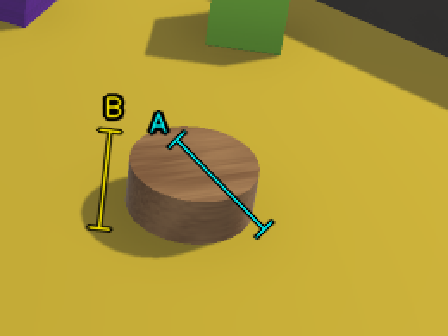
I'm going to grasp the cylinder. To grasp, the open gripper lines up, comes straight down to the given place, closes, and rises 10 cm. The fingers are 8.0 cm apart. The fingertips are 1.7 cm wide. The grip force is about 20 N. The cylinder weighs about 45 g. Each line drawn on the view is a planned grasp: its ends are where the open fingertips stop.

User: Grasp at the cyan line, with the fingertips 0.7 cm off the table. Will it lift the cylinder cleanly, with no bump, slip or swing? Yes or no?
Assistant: Yes
